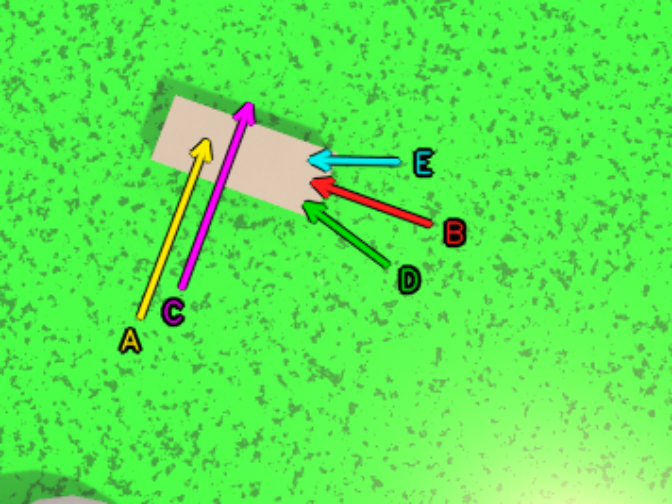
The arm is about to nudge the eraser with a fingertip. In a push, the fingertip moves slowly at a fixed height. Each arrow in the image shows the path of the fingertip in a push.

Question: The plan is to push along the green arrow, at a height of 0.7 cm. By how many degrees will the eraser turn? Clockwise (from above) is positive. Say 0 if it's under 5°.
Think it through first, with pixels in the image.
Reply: The push goes from (386, 264) to (306, 204).
In the image, it goes mostly left.
The center of mass is at (245, 158).
The push's line passes through the center of mass.
Pushing left, through the center of mass, slides it with almost no turn.
Answer: 0
